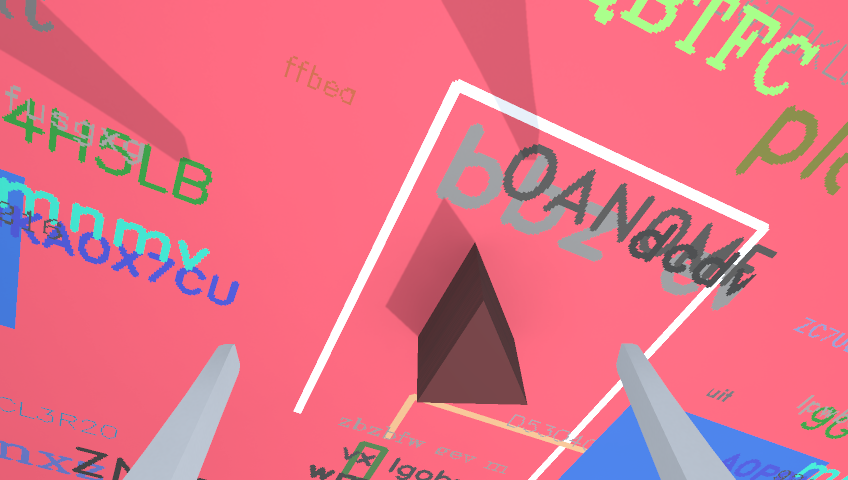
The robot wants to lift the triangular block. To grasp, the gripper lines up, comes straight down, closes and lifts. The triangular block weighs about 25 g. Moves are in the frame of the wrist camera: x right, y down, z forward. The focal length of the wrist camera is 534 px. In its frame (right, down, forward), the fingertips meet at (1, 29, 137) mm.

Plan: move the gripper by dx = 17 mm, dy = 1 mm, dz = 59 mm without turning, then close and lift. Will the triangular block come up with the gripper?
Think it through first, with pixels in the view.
Open fingertips: (339, 323) and (607, 323)
Their height above the table: 9 mm
Way in: clear.
The fingers overlap it by 24 mm from their tips.
Width at the pads: 28 mm
Once gripped, the pads press on it about 25° from head-on.
Weight: about 25 g
Center of mass: (472, 337), 0 mm horizontally from the middle of where it's gripped
The pads can hold that.
Answer: Yes.
